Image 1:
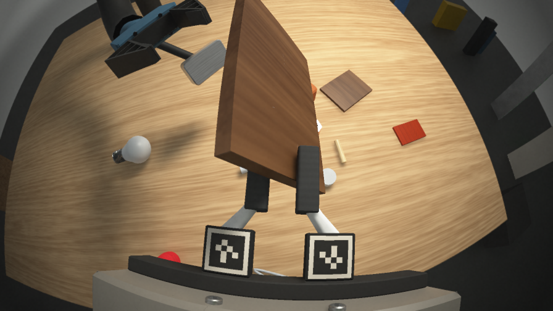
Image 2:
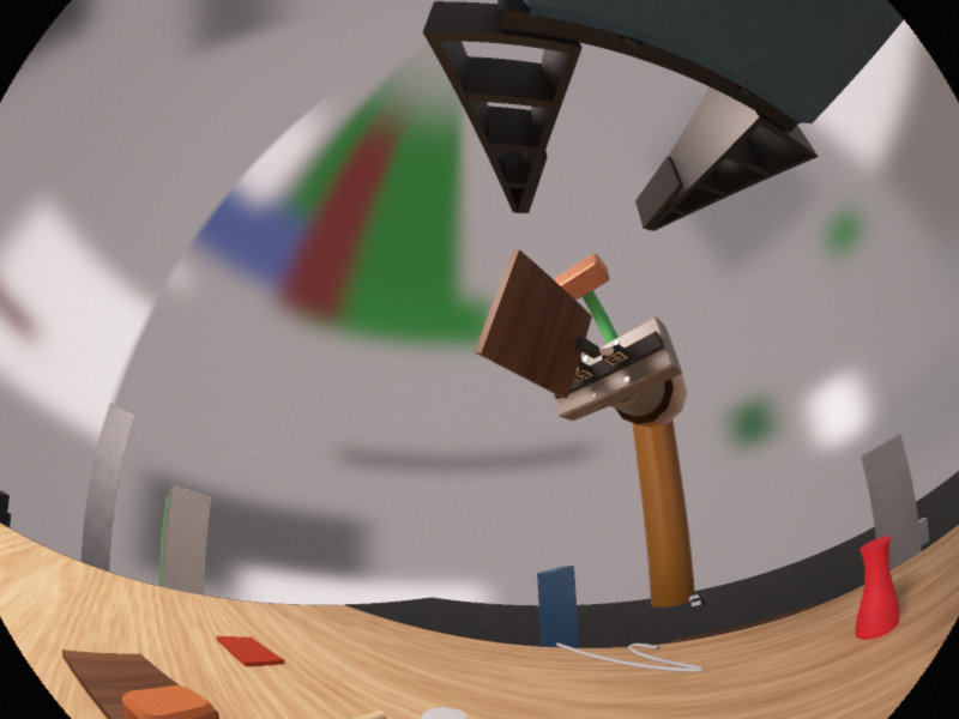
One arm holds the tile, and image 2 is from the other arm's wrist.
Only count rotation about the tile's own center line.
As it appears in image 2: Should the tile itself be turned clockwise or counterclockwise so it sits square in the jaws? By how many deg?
Counterclockwise, 31°
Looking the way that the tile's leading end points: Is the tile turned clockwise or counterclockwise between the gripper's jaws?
Counterclockwise
